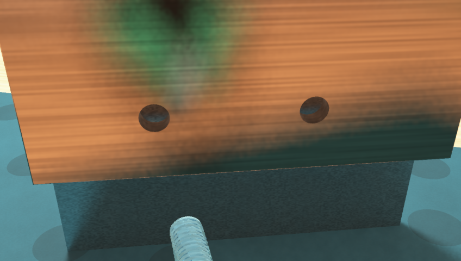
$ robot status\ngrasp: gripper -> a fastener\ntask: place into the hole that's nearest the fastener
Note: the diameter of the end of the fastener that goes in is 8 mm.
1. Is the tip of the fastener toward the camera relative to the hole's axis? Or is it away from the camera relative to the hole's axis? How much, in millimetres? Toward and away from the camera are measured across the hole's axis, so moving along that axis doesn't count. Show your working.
Tip at (185, 229), hole at (154, 118)
Gap along the axis ≈ 33.1 mm
Pushed straight in, it lands at (182, 156)
Its miss has a component of 38.3 px away from the camera
Scale that way ≈ 3.0 px/mm
Offset = 38.3 / 3.0 = 12.8 mm
So: Away, 12.8 mm

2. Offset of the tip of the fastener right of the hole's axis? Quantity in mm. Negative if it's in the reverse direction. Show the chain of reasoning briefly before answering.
Tip at (185, 229), hole at (154, 118)
Gap along the axis ≈ 33.1 mm
Pushed straight in, it lands at (182, 156)
Its miss has a component of 27.5 px right
Scale that way ≈ 3.46 px/mm
Offset = 27.5 / 3.46 = 7.9 mm
So: 7.9

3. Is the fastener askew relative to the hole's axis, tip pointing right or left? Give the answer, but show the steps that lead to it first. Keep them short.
Tip at (185, 229)
10 mm back along its center line: (193, 258)
If it were straight, that would be at (187, 259)
The difference has a component of 5.7 px right
At about 4.59 px/mm, that's 5.7 / 4.59 = 1.2 mm
Its rear end leans asin(1.2 / 10) = 7° that way, so its tip points left
So: Left

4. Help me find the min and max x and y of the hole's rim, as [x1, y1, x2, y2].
[138, 104, 169, 131]

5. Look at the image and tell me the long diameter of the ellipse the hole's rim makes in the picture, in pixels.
31 px

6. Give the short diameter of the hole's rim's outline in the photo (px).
28 px

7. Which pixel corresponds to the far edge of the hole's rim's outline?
(154, 132)

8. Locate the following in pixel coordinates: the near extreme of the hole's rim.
(153, 104)

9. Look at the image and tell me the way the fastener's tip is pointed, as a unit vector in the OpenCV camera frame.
[-0.24, -0.46, 0.86]

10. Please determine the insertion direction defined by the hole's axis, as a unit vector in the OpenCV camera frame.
[-0.12, -0.47, 0.87]

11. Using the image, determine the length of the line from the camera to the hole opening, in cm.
13.5 cm

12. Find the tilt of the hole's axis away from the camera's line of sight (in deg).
27°
